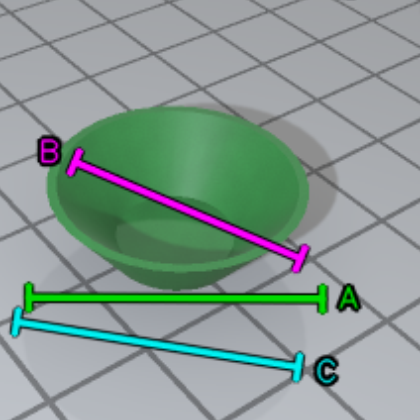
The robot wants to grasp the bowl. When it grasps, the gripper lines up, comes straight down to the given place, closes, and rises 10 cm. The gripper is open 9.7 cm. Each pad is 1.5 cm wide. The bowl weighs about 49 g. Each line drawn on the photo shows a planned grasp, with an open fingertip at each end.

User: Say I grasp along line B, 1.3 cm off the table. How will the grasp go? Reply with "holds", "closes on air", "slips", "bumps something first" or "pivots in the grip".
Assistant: holds
